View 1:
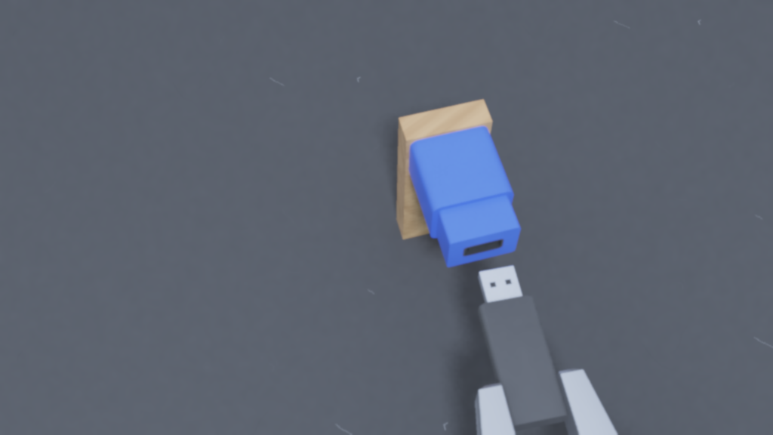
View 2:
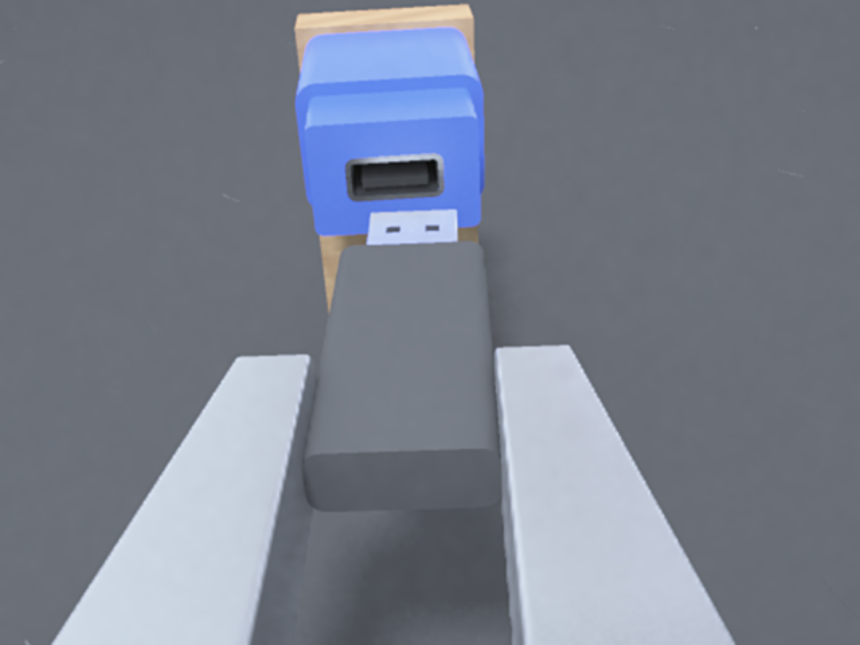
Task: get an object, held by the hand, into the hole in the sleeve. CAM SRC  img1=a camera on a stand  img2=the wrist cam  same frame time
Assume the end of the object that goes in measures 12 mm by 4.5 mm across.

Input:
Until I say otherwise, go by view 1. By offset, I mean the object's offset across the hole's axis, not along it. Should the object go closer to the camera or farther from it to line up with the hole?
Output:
Closer

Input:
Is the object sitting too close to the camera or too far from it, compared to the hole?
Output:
Too far

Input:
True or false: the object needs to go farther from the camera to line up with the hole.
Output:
False

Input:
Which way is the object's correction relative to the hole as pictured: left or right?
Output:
Left

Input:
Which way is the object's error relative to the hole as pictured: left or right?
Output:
Right

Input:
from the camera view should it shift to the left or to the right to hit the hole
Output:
to the left

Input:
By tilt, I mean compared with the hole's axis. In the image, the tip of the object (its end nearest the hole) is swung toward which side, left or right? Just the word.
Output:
right

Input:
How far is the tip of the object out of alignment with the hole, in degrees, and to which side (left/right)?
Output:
4 degrees, right
